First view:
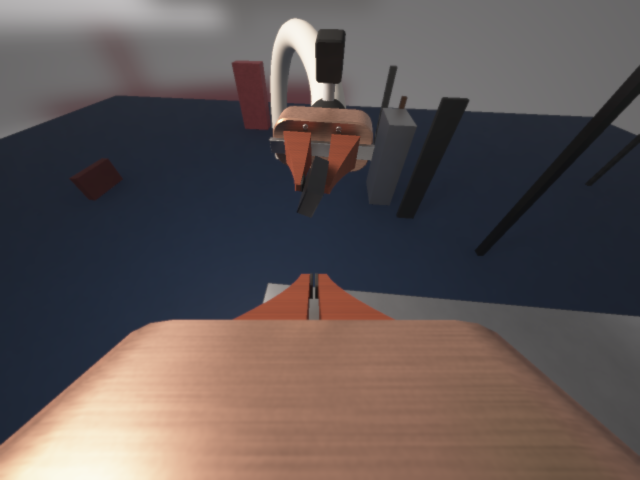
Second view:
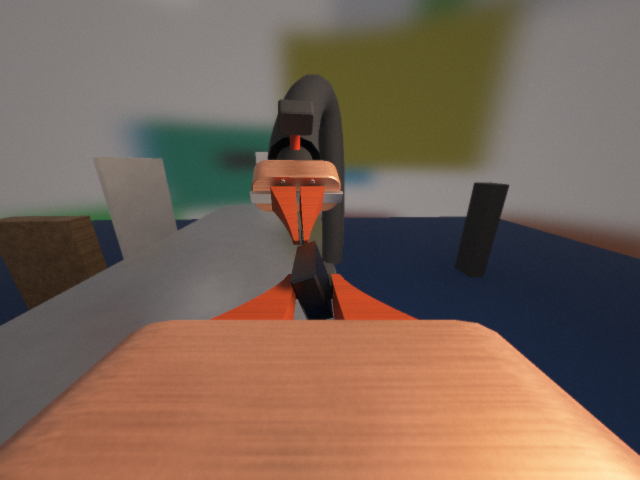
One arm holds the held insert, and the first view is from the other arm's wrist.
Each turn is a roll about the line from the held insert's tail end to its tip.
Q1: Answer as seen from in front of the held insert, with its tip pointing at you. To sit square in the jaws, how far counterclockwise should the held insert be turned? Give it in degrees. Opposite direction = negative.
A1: 20.0

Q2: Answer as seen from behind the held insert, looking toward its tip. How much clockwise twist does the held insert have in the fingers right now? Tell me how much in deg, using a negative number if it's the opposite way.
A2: -20.0

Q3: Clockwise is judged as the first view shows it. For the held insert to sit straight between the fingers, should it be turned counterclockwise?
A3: Yes
